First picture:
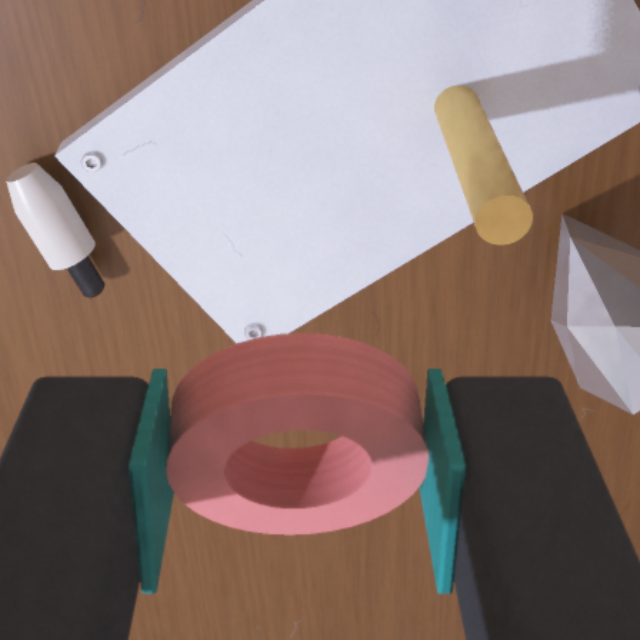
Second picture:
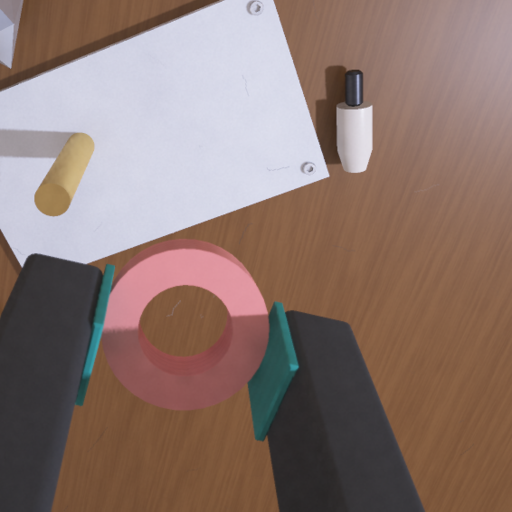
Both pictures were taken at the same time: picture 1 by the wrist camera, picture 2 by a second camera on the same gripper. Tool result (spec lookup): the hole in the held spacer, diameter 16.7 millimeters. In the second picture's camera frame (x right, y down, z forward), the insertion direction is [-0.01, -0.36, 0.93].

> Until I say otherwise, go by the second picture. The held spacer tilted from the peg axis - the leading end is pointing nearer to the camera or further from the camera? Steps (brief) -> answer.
Leading end at (183, 314)
10 mm back along its center line: (186, 335)
If it were straight, that would be at (184, 347)
The difference has a component of 11.8 px nearer to the camera
At about 4.91 px/mm, that's 11.8 / 4.91 = 2.4 mm
Its rear end leans asin(2.4 / 10) = 14° that way, so its leading end points further from the camera
Final answer: Further

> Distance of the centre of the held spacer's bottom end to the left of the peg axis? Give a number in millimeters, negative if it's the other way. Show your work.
Leading end at (183, 314), peg at (52, 200)
Gap along the axis ≈ 41.1 mm
Pushed straight on, it lands at (181, 223)
Its miss has a component of 131.5 px to the right
Scale that way ≈ 3.96 px/mm
Offset = 131.5 / 3.96 = 33.2 mm
Final answer: -33.2
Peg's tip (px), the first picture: (503, 220)
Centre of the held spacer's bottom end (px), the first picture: (295, 409)
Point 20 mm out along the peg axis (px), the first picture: (533, 292)
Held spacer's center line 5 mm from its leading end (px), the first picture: (297, 446)
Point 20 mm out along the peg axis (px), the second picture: (33, 235)
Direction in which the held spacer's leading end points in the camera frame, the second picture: [-0.04, -0.13, 0.99]
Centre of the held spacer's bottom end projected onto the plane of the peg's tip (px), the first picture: (293, 233)

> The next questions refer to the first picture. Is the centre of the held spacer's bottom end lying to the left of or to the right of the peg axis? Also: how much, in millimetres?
Left, 32.8 mm

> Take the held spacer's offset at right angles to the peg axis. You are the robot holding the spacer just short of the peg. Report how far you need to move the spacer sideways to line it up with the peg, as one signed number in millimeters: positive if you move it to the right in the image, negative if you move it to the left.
+32.8 mm
